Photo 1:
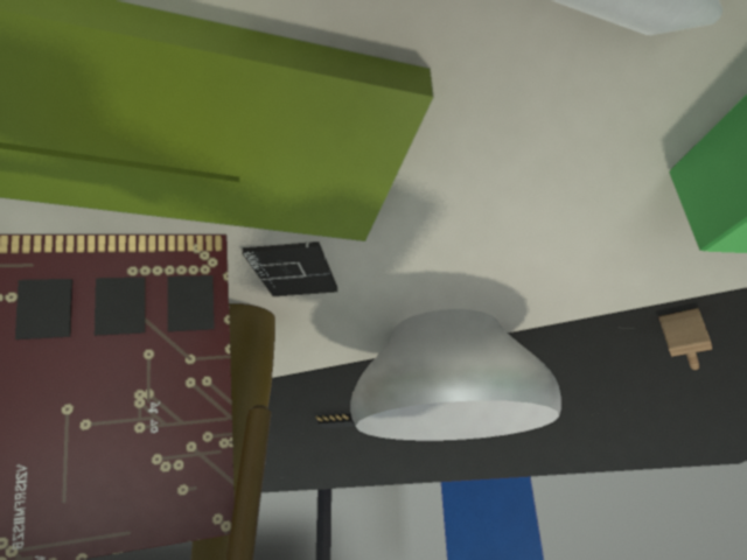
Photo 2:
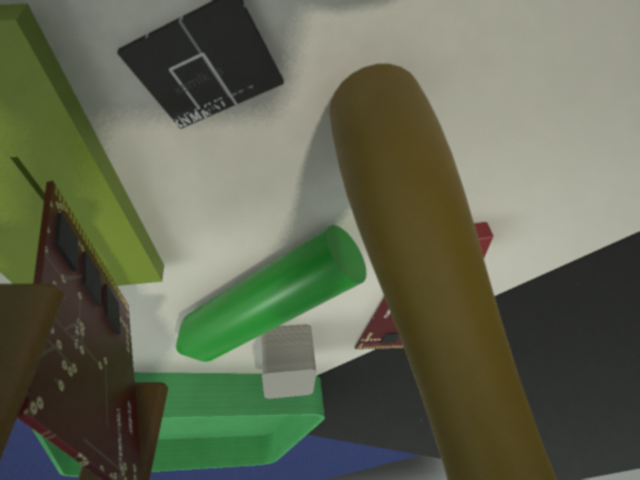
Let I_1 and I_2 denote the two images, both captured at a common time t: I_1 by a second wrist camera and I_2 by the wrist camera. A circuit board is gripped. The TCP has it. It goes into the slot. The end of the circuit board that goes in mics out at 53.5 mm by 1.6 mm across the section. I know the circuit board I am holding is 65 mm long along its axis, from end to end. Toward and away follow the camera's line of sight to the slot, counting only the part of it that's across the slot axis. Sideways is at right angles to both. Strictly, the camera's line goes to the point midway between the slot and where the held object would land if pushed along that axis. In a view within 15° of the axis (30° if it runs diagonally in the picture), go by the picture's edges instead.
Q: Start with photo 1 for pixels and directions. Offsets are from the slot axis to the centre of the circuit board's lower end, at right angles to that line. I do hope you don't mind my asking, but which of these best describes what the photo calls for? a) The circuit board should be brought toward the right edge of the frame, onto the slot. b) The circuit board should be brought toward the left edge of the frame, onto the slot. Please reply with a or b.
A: b
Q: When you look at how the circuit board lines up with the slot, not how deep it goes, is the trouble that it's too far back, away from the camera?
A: Yes
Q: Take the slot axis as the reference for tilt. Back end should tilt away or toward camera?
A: toward
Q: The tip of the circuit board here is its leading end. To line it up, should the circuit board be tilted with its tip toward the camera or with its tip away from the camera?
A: Tilt it 12° with its tip away from the camera.
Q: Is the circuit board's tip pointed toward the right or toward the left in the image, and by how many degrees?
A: Toward the left, 12°
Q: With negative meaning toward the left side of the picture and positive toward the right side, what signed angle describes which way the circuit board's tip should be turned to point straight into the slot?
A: +12°
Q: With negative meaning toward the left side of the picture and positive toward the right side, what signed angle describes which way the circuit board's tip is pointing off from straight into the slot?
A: -12°
